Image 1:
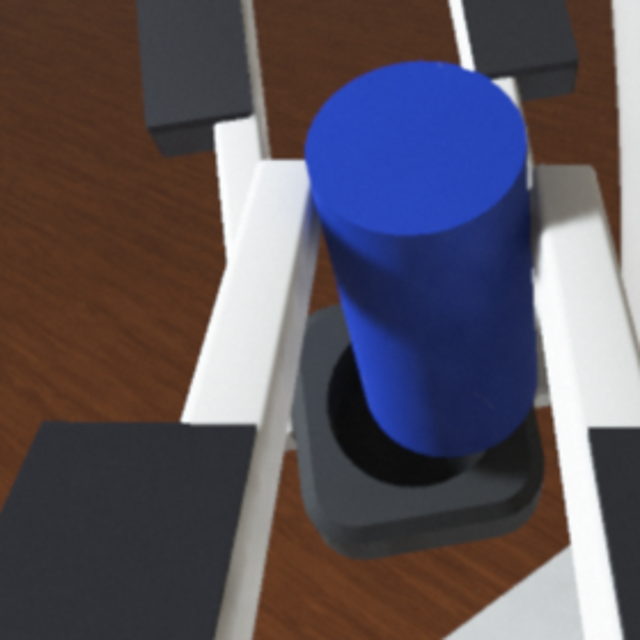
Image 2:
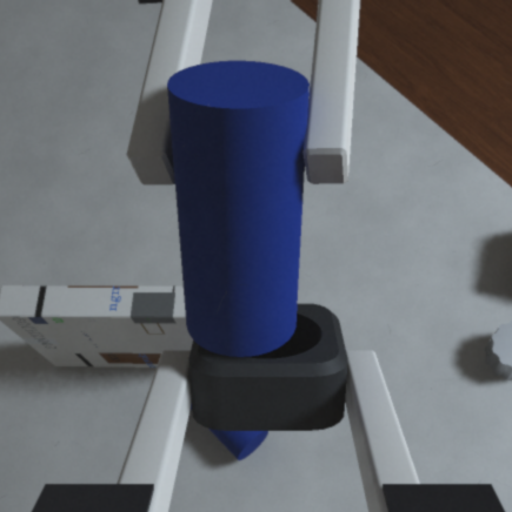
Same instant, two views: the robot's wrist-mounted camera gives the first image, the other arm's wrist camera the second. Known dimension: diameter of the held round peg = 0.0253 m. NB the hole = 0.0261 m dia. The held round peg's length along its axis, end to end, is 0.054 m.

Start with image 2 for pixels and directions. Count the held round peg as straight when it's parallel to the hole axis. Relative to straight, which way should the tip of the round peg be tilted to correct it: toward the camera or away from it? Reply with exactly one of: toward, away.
toward
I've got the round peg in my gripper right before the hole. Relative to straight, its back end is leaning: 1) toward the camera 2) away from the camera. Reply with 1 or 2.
1
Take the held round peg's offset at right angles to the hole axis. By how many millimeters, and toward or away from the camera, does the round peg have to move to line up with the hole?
1 mm away from the camera.
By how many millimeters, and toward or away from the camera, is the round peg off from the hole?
1 mm toward the camera.
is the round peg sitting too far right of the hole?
no
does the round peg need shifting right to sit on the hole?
yes
